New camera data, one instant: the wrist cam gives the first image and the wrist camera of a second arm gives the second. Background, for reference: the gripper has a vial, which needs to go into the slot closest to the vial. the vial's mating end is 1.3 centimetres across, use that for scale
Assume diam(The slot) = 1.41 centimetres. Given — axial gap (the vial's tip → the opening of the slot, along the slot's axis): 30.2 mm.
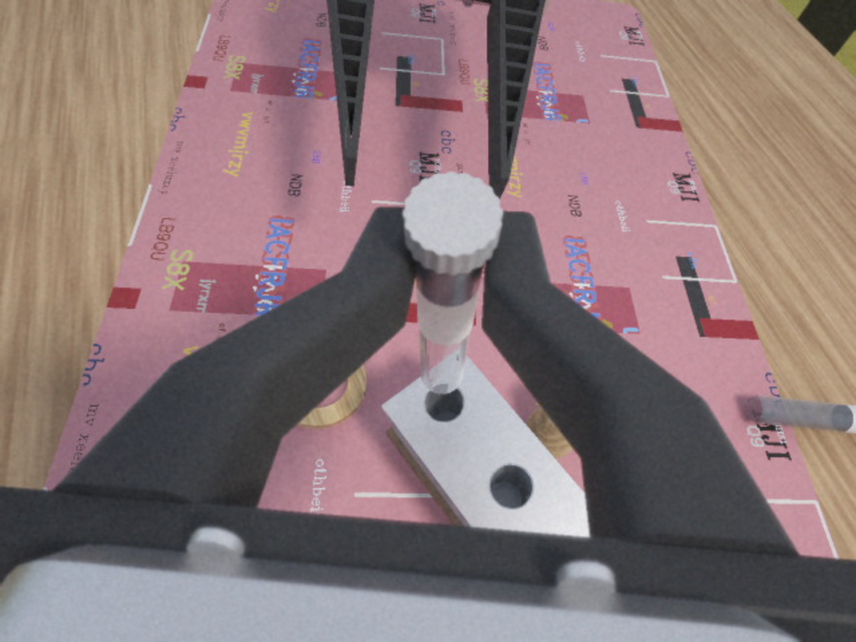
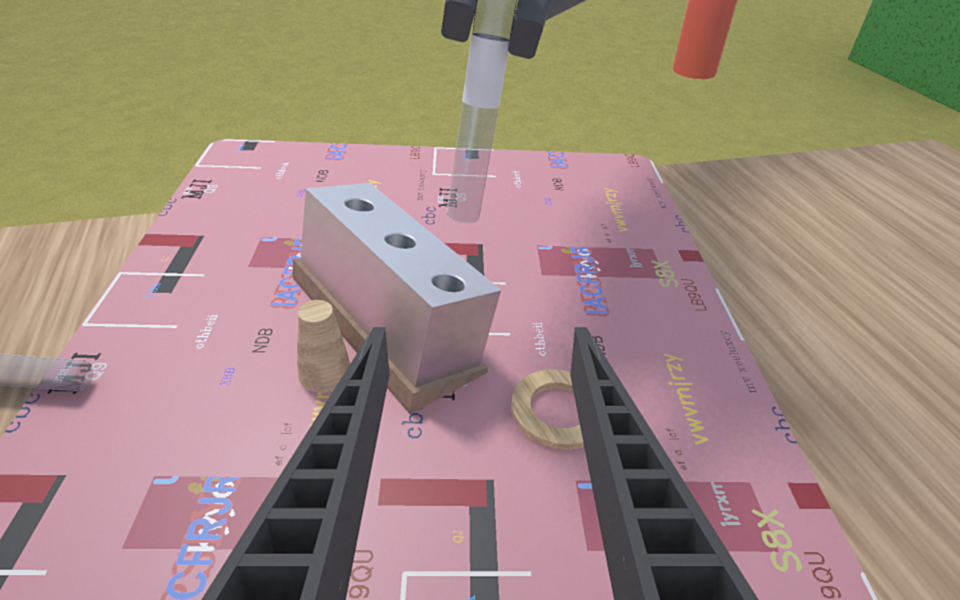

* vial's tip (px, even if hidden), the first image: (441, 374)
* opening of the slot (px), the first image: (444, 401)
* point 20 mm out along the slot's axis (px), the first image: (442, 385)
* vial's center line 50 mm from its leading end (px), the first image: (446, 308)
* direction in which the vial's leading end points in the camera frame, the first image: [-0.01, 0.38, 0.92]
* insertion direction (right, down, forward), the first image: [0.05, 0.41, 0.91]
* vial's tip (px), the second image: (462, 217)
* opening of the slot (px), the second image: (448, 282)
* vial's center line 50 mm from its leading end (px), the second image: (483, 85)
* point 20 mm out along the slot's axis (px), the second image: (458, 239)
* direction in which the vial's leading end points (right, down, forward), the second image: [-0.16, 0.85, 0.50]
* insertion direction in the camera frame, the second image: [-0.22, 0.83, 0.52]
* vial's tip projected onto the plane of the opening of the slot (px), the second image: (448, 282)
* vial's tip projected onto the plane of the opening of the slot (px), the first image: (444, 401)

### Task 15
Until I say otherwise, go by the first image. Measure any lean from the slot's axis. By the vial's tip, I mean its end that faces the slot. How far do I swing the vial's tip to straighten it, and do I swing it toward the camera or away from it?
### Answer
1.8°, toward the camera

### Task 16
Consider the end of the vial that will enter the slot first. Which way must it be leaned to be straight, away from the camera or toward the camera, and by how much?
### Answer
Toward the camera, 1.8°

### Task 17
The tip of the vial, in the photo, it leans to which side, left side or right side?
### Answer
left

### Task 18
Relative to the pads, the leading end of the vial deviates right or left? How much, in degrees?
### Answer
left, 3.7°

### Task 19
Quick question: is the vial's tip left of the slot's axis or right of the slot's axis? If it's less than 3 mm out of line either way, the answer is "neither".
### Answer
neither
